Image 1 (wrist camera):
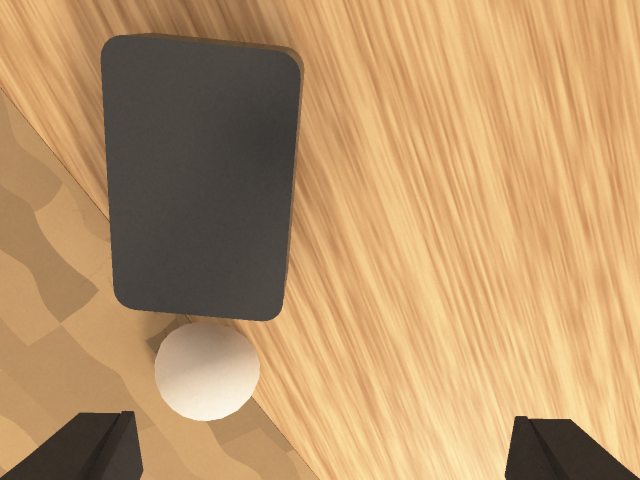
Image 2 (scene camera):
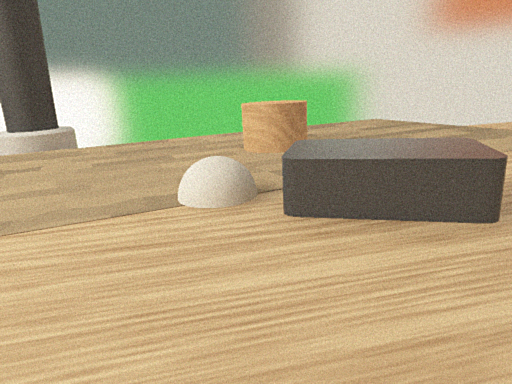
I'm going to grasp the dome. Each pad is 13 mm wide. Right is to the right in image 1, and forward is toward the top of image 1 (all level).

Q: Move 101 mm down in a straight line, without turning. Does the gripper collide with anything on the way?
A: Yes
